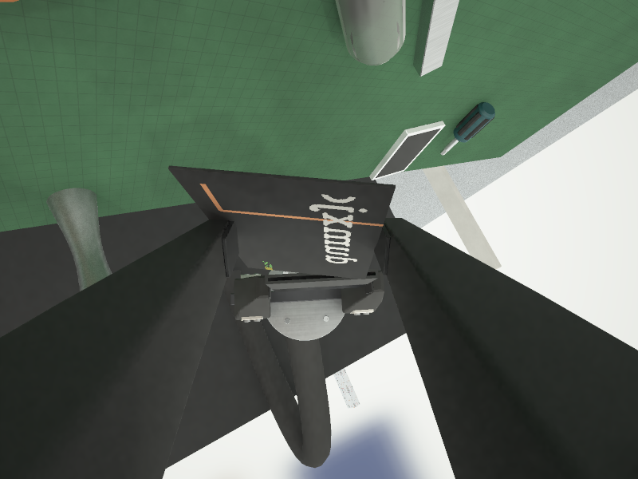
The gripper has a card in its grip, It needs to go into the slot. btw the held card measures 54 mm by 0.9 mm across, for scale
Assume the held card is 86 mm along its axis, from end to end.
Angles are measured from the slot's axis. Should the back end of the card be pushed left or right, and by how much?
Right, 4°
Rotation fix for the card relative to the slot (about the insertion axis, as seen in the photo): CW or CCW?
CCW
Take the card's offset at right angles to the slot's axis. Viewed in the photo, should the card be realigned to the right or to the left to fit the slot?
Right
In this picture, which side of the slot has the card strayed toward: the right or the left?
It has strayed toward the left.
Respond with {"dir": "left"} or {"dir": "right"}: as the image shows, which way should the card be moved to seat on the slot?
{"dir": "right"}
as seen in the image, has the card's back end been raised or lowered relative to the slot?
it's been raised.
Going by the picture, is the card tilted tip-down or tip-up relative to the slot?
tip-down
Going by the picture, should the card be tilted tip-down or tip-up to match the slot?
tip-up
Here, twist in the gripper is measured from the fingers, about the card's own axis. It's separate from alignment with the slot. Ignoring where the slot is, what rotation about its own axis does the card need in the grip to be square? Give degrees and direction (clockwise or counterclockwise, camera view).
8° counterclockwise
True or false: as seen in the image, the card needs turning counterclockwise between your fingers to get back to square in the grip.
True
